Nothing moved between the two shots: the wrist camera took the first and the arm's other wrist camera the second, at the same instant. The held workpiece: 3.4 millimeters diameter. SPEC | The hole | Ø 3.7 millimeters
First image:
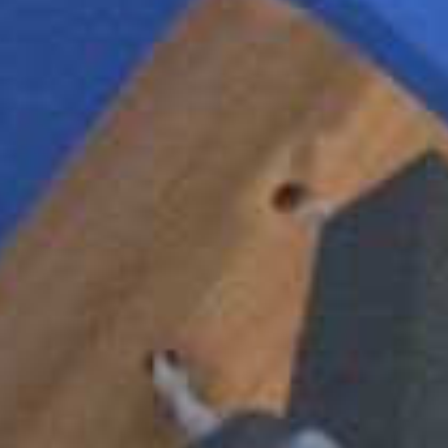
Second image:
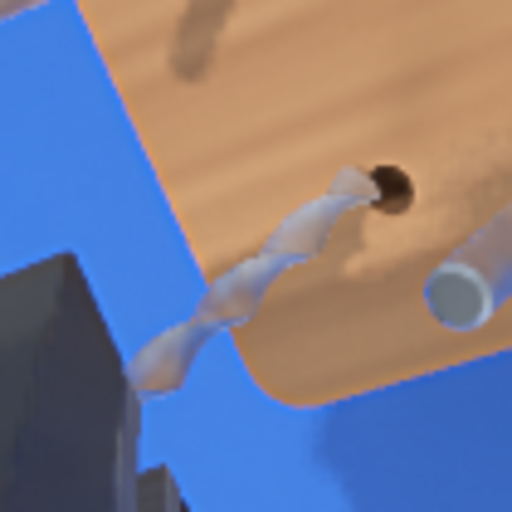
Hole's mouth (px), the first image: (288,199)
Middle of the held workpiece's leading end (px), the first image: (308,211)
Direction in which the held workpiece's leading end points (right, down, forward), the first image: [-0.46, -0.18, 0.87]
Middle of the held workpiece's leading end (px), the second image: (360,182)
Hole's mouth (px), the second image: (388,190)
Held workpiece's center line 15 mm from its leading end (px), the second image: (248,286)
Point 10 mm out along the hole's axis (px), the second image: (329,235)
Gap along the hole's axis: 3 mm
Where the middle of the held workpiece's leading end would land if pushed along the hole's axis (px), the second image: (375,172)
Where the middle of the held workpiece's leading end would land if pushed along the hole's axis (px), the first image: (300,204)

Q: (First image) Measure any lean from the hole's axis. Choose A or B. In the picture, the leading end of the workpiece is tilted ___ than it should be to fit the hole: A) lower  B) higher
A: A

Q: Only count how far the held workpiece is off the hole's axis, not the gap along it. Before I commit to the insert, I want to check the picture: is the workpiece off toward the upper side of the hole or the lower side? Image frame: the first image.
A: It's off toward the lower side in the picture.

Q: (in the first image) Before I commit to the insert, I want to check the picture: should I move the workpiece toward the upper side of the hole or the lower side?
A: Move it toward the upper side in the picture.

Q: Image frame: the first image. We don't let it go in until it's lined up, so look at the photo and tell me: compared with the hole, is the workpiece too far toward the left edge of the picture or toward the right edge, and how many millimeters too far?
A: Toward the right edge, 1 mm

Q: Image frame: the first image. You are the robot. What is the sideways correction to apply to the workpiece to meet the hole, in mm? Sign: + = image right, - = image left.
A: -1 mm
